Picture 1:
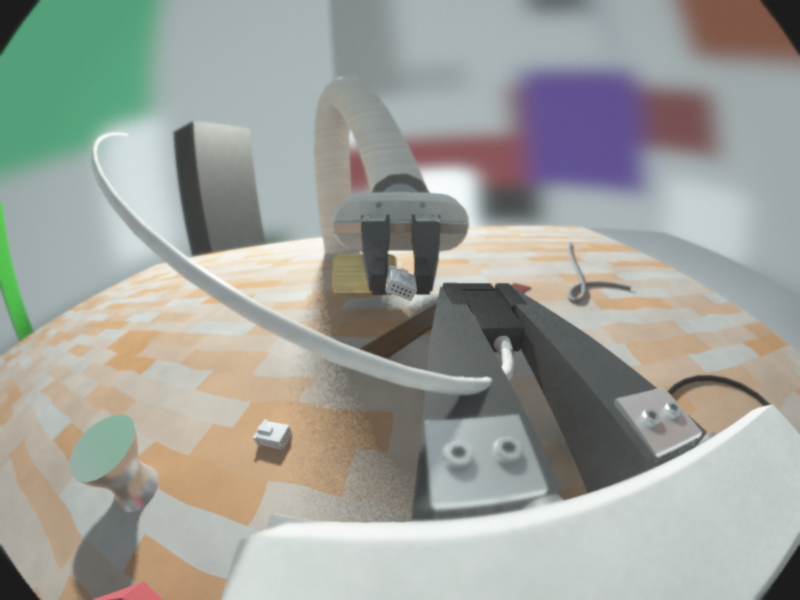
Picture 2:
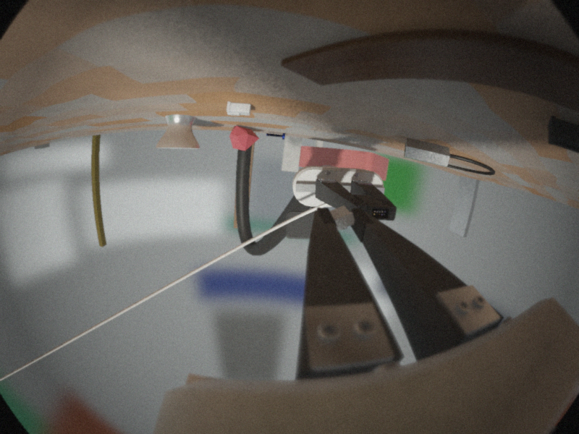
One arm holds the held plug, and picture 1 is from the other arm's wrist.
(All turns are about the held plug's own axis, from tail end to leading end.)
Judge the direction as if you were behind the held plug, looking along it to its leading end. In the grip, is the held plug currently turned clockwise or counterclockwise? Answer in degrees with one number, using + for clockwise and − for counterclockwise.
-23.5
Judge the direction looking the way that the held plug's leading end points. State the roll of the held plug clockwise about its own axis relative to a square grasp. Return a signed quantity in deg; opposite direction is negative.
-23.5
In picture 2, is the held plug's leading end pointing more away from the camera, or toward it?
Away
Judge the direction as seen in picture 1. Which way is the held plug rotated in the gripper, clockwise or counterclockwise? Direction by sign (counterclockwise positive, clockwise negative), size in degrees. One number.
-23.5
